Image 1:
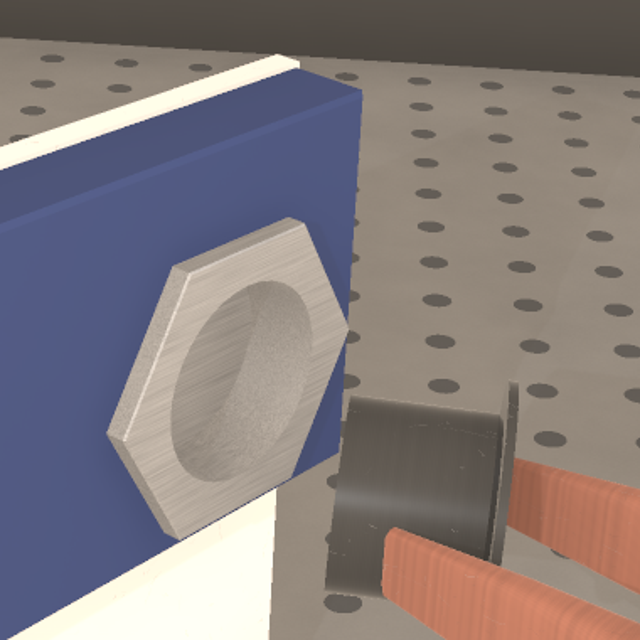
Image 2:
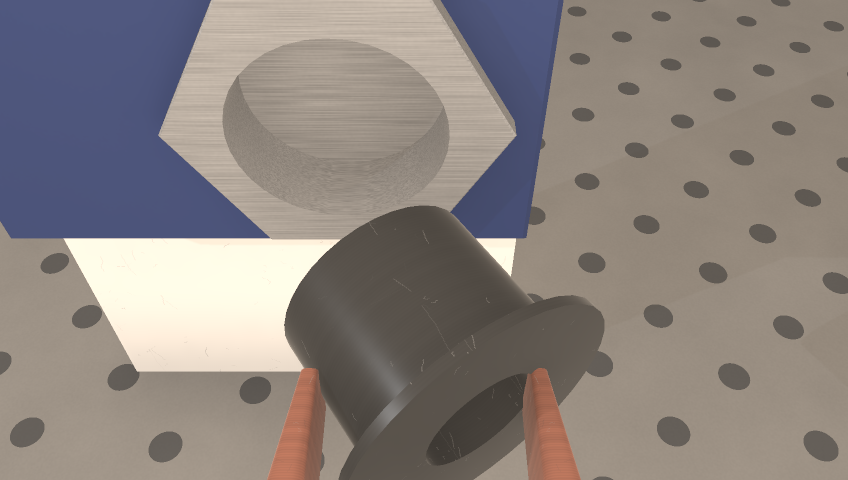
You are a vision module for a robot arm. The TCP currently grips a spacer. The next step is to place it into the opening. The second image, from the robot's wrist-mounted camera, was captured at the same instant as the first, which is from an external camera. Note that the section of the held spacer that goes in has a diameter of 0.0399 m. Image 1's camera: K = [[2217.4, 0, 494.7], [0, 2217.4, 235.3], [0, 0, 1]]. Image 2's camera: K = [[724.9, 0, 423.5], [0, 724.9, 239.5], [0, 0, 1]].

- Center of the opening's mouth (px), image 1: (243, 381)
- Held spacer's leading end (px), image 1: (338, 493)
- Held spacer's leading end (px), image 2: (378, 286)
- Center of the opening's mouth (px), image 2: (337, 136)
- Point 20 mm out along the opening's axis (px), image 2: (327, 213)
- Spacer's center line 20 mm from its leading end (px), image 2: (437, 363)
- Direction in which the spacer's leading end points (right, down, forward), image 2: [-0.56, -0.65, 0.52]
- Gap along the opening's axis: 19.5 mm
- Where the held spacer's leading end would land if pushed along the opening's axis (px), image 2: (382, 213)
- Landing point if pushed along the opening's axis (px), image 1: (264, 459)
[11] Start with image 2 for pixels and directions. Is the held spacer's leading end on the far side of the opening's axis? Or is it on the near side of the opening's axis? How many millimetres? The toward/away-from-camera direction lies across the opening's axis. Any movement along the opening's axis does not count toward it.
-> 19.7 mm to the far side
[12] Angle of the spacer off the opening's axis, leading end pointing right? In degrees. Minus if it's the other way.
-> -34
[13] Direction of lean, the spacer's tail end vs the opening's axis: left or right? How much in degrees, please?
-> 34 degrees right
